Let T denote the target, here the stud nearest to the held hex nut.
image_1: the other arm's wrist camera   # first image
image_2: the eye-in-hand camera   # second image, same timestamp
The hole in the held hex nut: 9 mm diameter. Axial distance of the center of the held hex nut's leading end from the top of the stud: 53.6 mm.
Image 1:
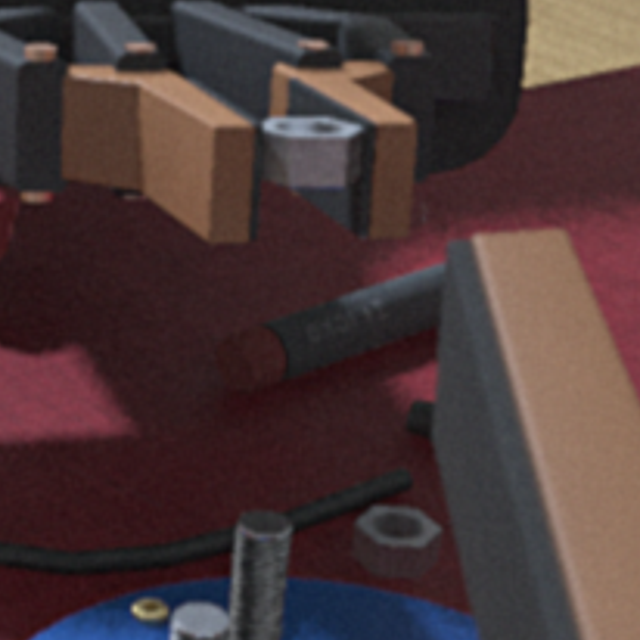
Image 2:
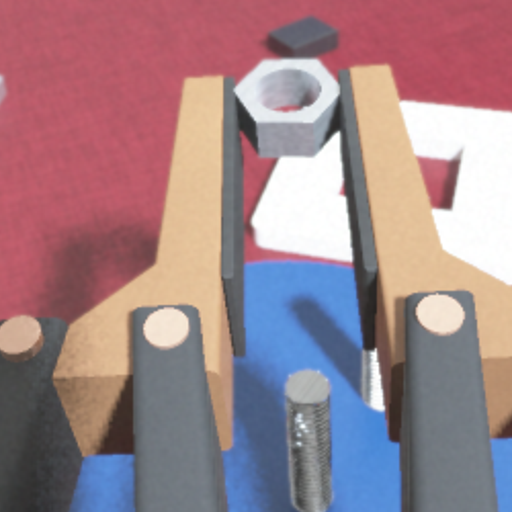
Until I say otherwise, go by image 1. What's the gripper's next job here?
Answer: Swing the held hex nut's back end 9° toward the viewer, pivoting on its lower end. Move the held hex nut 1.0 mm to the left. Then push it straight on.
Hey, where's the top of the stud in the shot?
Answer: [264, 523]
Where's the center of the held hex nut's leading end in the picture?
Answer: [305, 177]
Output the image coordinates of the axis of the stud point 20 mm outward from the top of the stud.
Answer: [276, 400]
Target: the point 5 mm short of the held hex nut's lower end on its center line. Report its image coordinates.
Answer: [308, 140]
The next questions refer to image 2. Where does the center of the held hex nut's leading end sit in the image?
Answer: [290, 126]
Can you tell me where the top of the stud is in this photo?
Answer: [307, 386]
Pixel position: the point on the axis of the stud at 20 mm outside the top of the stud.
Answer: [304, 301]
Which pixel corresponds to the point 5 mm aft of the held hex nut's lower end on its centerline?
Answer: [288, 99]
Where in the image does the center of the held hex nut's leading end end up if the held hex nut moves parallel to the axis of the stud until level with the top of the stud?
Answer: [301, 386]
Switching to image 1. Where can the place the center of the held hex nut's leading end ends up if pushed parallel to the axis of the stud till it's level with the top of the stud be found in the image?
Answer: [272, 522]
